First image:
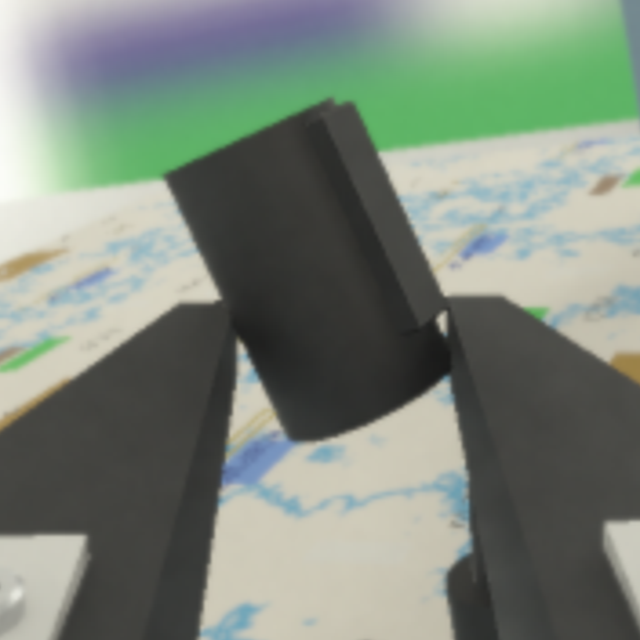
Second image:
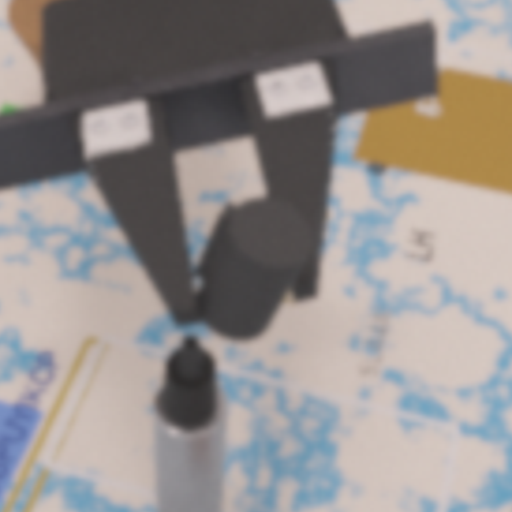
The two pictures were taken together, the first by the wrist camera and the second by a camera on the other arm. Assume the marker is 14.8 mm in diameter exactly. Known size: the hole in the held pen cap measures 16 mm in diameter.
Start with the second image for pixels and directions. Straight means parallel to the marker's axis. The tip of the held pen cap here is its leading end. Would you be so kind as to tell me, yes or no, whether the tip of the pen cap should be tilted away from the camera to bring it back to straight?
No
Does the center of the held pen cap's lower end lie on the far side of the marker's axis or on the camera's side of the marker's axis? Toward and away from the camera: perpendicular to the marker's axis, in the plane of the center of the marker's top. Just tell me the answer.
Far side
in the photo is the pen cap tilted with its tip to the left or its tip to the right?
left
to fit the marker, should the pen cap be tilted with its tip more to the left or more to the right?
right
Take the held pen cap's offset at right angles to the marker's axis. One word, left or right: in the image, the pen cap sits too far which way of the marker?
right
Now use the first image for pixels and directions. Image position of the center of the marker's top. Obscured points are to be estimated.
(488, 480)
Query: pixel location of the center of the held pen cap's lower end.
(371, 398)
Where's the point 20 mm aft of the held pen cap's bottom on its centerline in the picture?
(289, 224)
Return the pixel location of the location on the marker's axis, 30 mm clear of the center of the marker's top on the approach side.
(433, 206)
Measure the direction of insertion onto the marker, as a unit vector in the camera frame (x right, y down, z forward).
[0.20, 0.97, 0.16]
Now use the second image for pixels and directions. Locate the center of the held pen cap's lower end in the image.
(233, 308)
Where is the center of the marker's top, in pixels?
(190, 340)
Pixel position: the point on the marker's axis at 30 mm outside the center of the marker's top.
(191, 259)
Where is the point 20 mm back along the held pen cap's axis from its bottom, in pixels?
(258, 258)
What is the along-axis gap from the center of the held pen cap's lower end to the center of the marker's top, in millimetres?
11
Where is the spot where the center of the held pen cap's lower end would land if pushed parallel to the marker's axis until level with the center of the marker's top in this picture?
(232, 336)
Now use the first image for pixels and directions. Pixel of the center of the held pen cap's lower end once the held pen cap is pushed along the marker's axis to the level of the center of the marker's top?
(392, 498)
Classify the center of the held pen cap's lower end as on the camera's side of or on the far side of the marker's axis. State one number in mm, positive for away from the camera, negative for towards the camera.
0
